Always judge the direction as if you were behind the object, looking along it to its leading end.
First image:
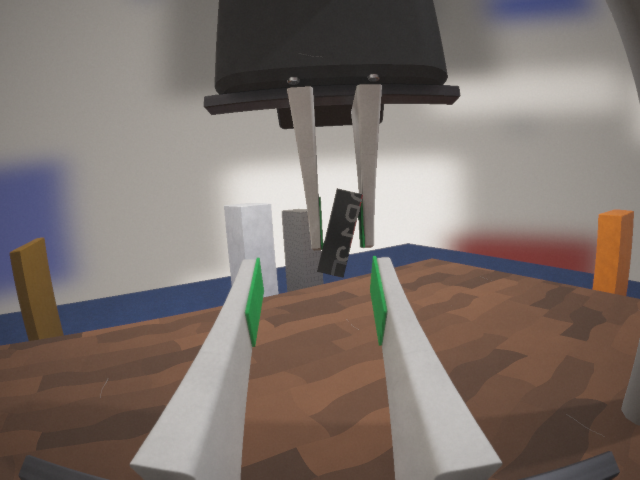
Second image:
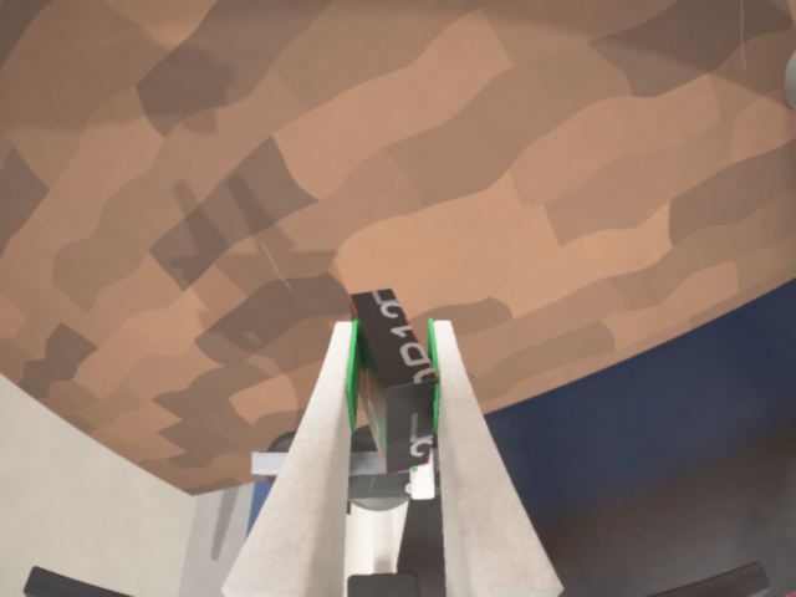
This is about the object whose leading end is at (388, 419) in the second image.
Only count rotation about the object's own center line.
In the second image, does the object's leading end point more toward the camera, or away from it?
away
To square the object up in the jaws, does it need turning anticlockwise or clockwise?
clockwise
